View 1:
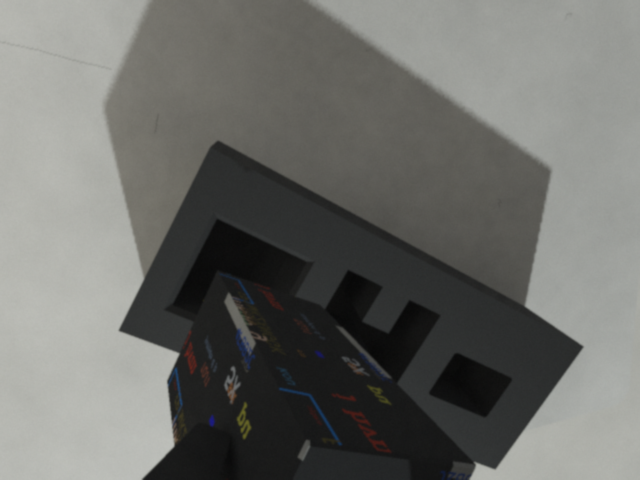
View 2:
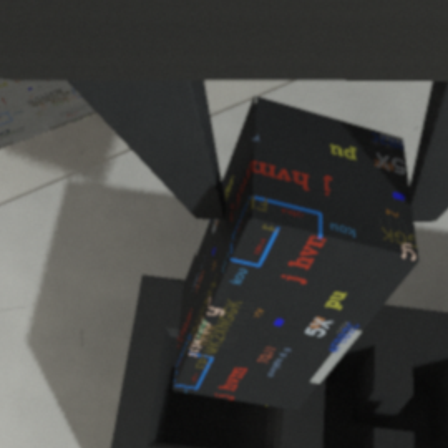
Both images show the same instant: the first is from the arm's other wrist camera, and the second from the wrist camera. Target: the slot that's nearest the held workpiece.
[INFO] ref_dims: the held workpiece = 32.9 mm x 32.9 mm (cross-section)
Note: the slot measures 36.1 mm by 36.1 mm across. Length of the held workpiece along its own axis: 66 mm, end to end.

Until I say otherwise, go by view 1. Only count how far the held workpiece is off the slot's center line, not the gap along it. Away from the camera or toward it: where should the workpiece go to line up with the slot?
Toward it

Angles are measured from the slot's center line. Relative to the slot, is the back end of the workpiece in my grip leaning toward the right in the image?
Yes

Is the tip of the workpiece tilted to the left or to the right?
The tip is tilted to the left.

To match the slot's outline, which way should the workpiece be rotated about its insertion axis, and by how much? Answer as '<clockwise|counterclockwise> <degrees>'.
clockwise 2

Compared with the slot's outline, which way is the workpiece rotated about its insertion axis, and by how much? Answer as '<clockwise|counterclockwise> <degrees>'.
counterclockwise 2

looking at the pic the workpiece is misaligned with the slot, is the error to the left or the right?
to the right

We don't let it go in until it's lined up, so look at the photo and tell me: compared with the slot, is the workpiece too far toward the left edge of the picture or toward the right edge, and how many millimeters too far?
Toward the right edge, 2.3 mm
